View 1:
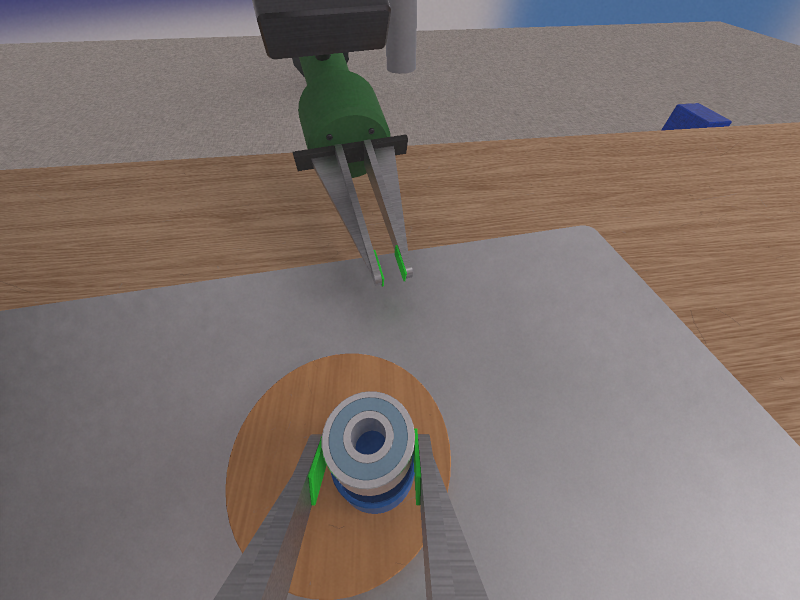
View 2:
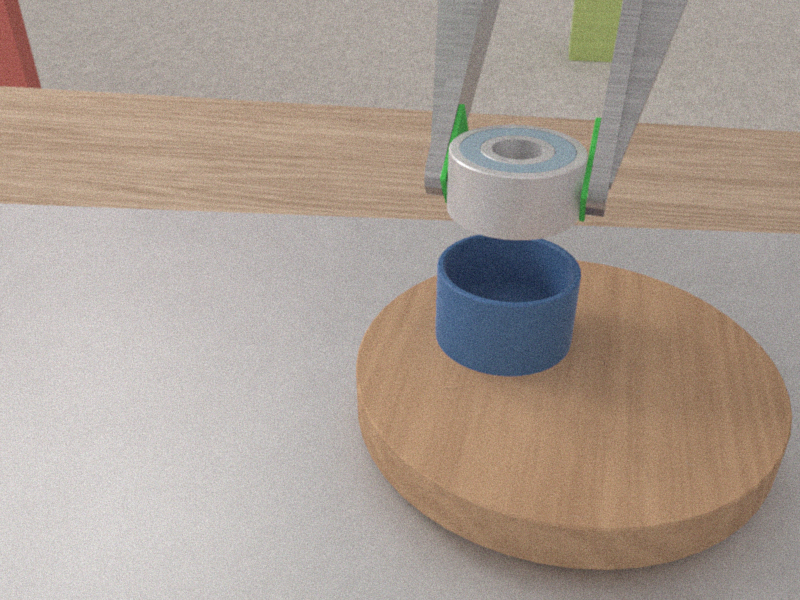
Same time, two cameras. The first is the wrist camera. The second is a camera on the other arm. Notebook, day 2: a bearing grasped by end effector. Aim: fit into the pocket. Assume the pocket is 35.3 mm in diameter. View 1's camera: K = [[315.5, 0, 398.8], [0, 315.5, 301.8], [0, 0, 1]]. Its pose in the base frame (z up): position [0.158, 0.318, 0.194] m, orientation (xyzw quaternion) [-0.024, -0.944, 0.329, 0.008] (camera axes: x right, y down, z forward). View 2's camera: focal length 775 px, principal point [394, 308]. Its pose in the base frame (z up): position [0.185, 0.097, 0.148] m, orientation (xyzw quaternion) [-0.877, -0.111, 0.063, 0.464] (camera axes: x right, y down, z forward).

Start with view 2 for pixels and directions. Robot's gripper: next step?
It's lined up and straight, so push it straight in.
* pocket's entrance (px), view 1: [373, 457]
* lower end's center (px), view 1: [371, 447]
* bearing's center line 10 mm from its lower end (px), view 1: [369, 440]
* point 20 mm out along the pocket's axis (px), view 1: [370, 445]
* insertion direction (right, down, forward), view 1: [0.00, 0.62, 0.78]
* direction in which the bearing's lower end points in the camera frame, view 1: [0.00, 0.62, 0.79]
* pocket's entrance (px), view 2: [508, 265]
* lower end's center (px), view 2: [512, 208]
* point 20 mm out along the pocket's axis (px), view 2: [514, 200]
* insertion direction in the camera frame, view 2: [0.01, 0.83, 0.56]
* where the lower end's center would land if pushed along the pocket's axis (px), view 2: [507, 265]
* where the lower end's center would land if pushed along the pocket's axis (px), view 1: [374, 457]
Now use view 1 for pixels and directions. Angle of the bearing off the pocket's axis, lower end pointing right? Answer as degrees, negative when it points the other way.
0
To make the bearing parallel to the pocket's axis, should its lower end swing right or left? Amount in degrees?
0 deg
